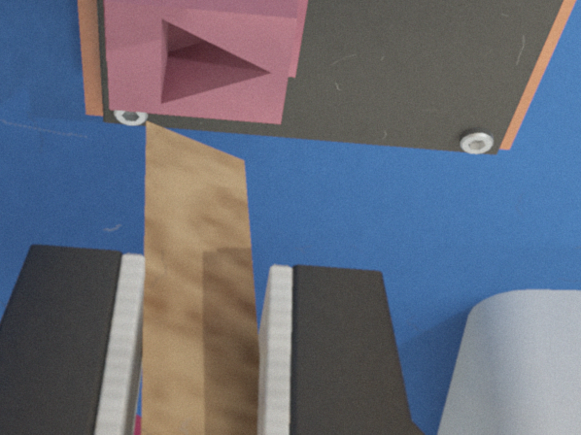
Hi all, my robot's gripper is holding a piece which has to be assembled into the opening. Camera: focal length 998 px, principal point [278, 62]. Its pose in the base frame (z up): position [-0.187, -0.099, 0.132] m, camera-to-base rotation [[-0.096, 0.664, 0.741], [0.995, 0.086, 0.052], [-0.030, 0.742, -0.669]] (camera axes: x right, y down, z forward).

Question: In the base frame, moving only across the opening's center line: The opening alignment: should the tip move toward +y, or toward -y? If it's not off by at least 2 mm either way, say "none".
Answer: none
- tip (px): [179, 160]

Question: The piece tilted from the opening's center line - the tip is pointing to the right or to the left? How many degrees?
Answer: 6° left

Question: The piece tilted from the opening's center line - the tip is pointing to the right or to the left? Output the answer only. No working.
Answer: left

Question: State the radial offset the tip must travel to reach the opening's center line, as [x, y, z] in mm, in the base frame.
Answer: [0.2, 1.0, 0.0]
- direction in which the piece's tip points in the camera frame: [-0.09, -0.68, 0.73]
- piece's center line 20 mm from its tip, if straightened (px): [160, 317]

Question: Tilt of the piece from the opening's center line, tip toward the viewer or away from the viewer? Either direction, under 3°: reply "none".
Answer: away

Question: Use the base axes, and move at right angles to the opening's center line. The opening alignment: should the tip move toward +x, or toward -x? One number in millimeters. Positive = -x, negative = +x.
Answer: -0.2

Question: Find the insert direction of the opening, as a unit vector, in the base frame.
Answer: [0.00, 0.00, -1.00]

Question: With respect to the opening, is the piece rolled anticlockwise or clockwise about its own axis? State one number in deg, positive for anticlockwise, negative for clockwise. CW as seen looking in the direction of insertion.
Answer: 0
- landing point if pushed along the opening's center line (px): [190, 65]
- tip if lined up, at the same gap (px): [187, 162]

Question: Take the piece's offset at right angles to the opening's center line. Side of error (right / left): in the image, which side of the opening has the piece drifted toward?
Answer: Left

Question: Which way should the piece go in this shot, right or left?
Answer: It should go right.

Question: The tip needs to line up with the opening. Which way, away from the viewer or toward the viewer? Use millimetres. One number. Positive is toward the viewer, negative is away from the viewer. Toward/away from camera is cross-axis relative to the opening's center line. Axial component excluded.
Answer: -0.1
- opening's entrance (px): [198, 66]
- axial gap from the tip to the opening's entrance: 14.9 mm
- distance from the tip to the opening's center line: 1.0 mm
